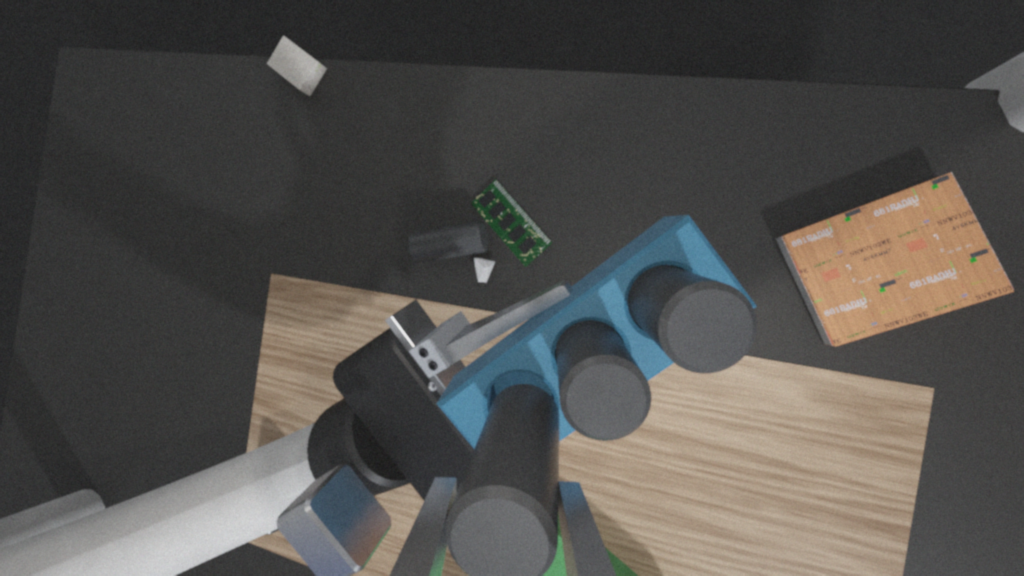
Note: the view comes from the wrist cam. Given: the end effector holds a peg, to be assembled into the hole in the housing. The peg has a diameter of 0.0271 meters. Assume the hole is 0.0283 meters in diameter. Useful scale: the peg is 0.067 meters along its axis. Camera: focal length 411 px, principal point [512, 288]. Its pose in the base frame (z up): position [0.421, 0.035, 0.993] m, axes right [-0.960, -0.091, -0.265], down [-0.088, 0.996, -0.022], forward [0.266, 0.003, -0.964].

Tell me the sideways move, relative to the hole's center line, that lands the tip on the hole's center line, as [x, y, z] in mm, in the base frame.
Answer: [2.2, 0.0, 0.4]

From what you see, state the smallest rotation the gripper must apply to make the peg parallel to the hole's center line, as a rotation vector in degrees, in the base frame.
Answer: [0, -2, 0]

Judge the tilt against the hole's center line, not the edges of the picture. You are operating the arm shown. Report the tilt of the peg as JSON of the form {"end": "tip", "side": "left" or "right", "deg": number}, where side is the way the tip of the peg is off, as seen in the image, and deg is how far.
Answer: {"end": "tip", "side": "right", "deg": 2}

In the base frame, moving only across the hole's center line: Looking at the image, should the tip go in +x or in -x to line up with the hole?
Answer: +x
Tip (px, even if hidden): [525, 414]
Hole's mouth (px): [520, 406]
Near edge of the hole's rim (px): [524, 373]
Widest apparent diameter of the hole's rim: 69 px
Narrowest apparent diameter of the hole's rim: 64 px
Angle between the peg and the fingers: 7 degrees
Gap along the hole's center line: 7.1 mm
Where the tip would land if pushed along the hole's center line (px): [525, 406]
